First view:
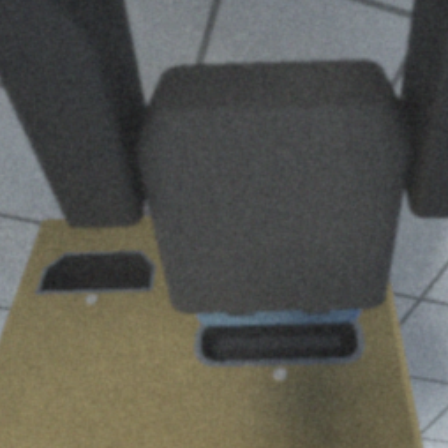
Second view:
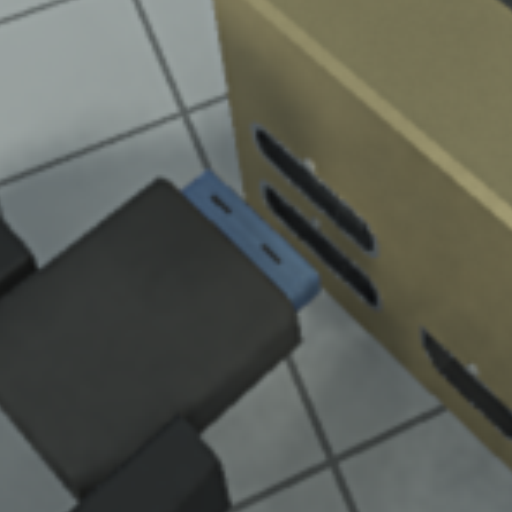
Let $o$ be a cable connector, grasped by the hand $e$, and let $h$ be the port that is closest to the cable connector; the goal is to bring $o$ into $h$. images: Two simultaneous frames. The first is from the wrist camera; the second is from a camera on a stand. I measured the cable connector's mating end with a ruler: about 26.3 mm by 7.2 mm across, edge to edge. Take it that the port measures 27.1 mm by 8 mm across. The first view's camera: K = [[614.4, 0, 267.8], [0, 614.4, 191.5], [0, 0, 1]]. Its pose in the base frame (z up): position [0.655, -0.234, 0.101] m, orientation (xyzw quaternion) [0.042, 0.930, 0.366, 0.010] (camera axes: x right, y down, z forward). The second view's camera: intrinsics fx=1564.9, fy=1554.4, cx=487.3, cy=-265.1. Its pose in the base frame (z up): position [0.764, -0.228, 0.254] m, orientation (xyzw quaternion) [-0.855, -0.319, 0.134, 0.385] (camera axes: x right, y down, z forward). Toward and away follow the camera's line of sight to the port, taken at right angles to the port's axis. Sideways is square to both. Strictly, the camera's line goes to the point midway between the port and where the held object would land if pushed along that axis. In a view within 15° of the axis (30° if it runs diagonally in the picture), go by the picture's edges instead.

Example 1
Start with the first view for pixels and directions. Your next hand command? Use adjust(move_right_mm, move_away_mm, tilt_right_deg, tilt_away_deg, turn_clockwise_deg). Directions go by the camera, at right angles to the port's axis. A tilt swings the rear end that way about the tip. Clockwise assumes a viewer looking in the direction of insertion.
adjust(0.0, 0.3, 0, 0, 0)
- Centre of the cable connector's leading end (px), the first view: (278, 306)
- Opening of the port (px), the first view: (279, 339)
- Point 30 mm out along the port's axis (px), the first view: (275, 217)
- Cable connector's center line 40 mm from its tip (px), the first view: (272, 99)
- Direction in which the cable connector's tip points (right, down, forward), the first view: [0.03, 0.73, 0.68]
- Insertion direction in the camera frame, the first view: [0.03, 0.73, 0.68]
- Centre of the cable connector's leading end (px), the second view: (263, 229)
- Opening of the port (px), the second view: (313, 188)
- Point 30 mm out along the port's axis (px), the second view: (155, 320)
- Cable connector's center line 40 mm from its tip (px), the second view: (37, 418)
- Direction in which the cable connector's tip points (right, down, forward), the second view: [0.69, -0.47, 0.55]
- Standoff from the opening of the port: 10.0 mm
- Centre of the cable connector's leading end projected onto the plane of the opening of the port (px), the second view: (313, 187)
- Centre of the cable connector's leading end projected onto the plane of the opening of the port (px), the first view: (279, 341)
